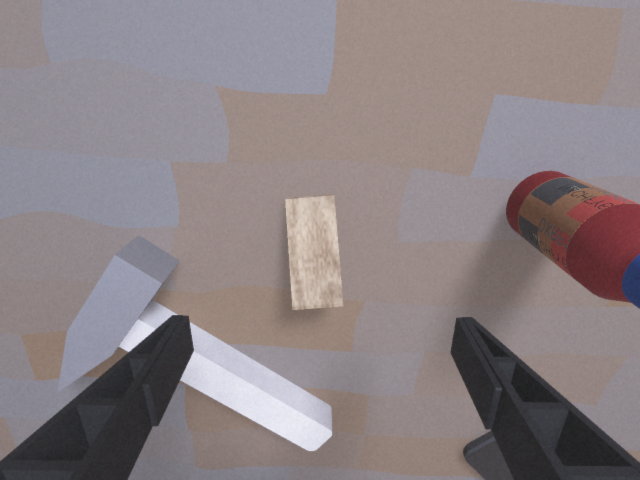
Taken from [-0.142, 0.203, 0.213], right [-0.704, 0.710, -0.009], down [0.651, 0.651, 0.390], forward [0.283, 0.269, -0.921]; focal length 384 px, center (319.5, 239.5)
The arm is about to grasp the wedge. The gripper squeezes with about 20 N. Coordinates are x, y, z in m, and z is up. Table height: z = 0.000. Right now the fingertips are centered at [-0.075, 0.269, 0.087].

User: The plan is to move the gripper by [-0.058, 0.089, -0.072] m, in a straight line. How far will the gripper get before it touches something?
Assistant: All the way
